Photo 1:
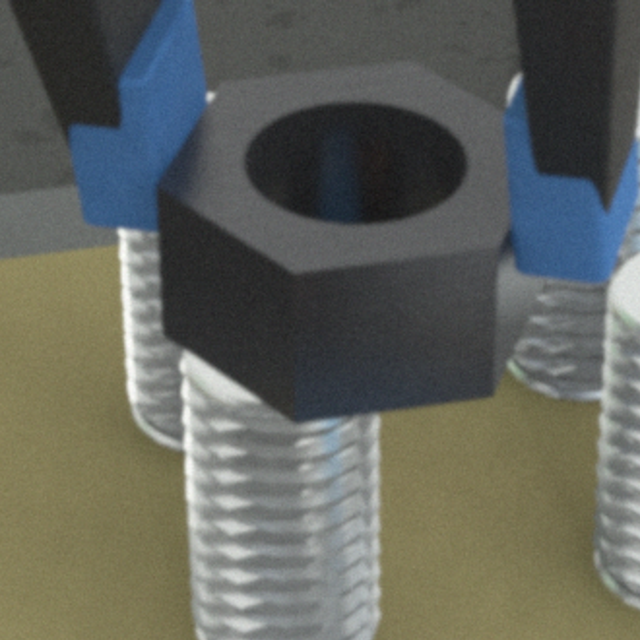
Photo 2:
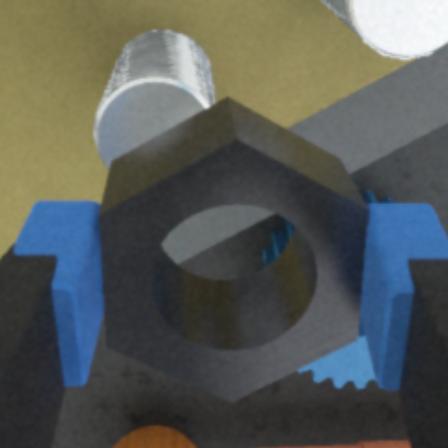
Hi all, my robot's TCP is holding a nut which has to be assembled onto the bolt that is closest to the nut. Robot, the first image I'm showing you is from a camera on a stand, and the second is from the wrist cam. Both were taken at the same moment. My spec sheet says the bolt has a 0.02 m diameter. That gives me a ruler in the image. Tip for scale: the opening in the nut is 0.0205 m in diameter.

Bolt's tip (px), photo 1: (280, 348)
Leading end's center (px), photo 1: (355, 312)
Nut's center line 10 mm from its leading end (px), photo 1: (355, 225)
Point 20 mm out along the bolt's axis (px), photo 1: (276, 180)
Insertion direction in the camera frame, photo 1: [-0.03, 0.78, 0.62]
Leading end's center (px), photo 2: (225, 218)
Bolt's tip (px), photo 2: (156, 137)
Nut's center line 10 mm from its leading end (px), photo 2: (230, 252)
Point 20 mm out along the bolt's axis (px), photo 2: (150, 191)
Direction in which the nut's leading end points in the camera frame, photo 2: [-0.06, -0.36, 0.93]
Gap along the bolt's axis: 12.2 mm
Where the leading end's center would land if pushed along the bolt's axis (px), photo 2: (221, 184)
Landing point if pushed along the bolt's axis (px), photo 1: (355, 414)

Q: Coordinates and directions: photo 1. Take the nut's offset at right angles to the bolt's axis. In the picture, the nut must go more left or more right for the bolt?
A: More left

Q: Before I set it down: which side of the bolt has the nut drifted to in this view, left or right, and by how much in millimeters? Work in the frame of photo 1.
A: Right, 7.3 millimeters

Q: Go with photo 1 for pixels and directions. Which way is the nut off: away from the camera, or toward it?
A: toward

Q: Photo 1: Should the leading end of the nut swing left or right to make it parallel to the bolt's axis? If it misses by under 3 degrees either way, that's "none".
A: none

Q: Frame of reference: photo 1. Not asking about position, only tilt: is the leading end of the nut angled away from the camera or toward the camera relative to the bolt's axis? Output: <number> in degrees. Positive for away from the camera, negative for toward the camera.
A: 0
